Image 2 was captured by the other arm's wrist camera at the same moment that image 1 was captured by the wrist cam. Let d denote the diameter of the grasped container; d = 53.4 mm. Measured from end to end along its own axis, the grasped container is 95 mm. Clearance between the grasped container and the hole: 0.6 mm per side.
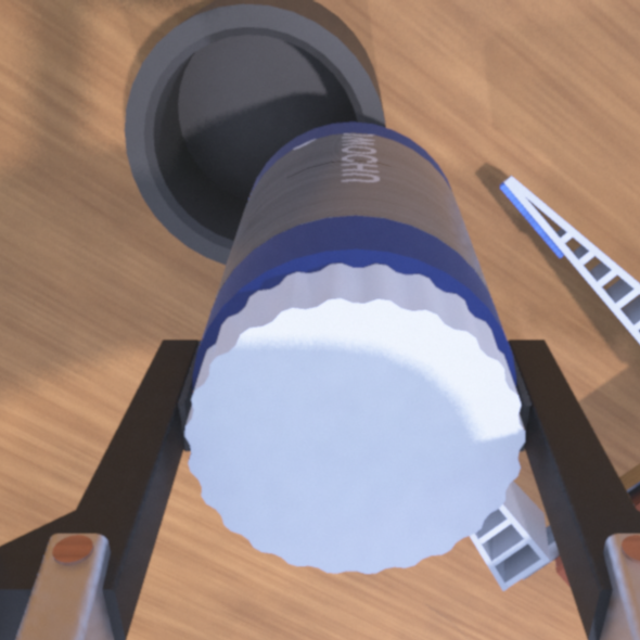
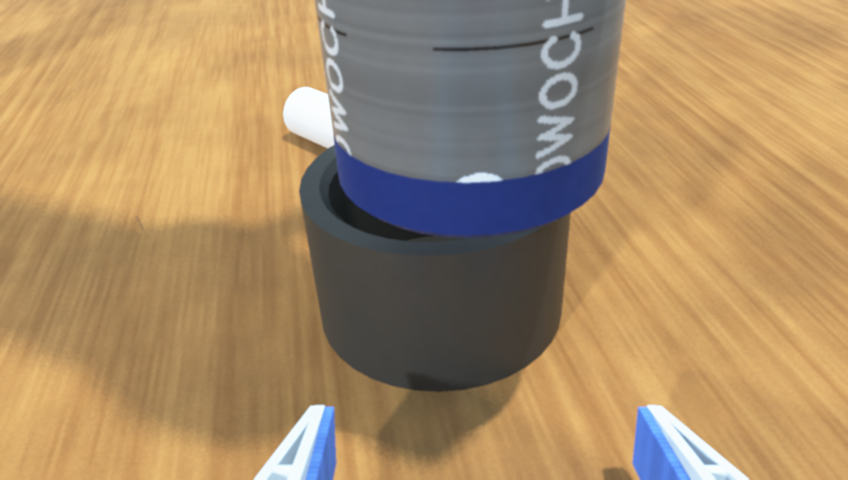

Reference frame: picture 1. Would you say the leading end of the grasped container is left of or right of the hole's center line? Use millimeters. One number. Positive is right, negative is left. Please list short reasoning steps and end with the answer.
Leading end at [351, 228], hole at [256, 149]
Gap along the axis ≈ 17.0 mm
Pushed straight in, it lands at [351, 206]
Its miss has a component of 102.3 px right
Scale that way ≈ 3.76 px/mm
Offset = 102.3 / 3.76 = 27.2 mm
Answer: 27.2
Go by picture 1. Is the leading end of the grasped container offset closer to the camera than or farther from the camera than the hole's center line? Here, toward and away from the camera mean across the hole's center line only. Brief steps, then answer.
Picture 1: leading end at [351, 228], hole at [256, 149]
Picture 2: leading end at [469, 169], hole at [435, 175]
Let g be the gap along the axis, d the offset away from picture 1's camera, and s the offset to the right in picture 1
s ≈ 27.2 mm
In picture 1 it looks 8.7 mm out along the axis: 0.28 g + 0.94 d - 0.22 s = 8.7
In picture 2 it looks 0.9 mm out along the axis: 0.87 g - 0.29 d - 0.4 s = 0.9
Solving: g = 17.1 mm, d = 10.5 mm
Answer: Farther
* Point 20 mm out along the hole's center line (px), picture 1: [248, 171]
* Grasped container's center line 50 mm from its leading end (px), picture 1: [353, 317]
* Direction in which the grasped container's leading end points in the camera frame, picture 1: [0.00, -0.53, 0.85]
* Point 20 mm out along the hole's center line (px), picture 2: [431, 101]
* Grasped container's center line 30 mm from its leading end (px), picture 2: [468, 22]
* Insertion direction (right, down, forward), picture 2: [0.05, 0.82, 0.57]
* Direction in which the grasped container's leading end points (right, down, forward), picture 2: [0.05, 0.82, 0.57]
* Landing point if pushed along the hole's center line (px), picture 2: [470, 238]
